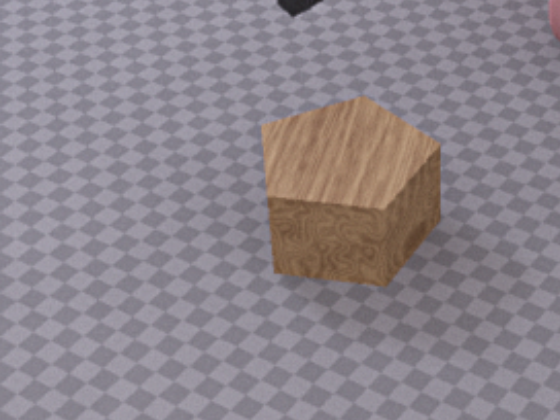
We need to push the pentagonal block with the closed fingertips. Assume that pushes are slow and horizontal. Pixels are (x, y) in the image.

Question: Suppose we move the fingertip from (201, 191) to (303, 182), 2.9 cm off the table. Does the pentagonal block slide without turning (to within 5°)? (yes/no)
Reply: yes
